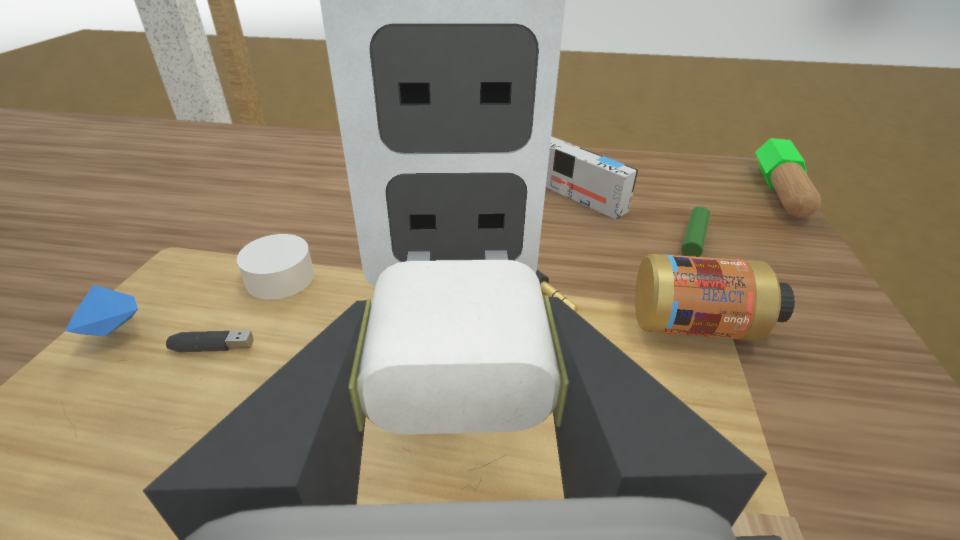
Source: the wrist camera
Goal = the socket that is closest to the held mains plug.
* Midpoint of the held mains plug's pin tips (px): (457, 255)
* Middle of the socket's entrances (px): (457, 222)
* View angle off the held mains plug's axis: 36 deg
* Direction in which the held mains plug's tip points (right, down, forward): [-0.03, -0.60, 0.80]
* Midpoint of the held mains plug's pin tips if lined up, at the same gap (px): (457, 256)
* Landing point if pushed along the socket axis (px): (457, 221)
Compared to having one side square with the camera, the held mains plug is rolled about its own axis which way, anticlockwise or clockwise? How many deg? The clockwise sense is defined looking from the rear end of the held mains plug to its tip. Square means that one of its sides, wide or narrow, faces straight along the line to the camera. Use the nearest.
0 deg
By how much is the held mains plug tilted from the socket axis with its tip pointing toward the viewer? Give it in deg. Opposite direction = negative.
0
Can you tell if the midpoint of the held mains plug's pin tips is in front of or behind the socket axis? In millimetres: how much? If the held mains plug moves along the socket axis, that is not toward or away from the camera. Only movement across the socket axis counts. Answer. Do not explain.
In front, 1 mm
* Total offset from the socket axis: 1 mm
